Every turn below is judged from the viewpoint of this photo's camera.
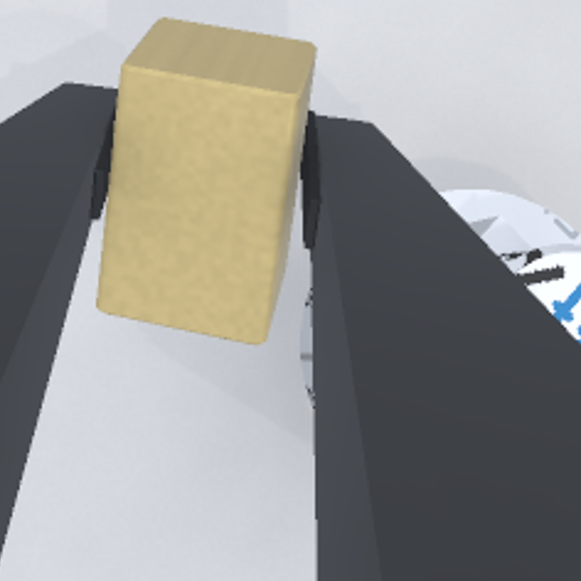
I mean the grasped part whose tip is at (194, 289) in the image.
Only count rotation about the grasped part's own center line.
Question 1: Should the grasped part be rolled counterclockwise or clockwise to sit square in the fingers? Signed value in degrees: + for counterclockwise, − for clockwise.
7.5
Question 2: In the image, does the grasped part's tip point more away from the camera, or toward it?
Away
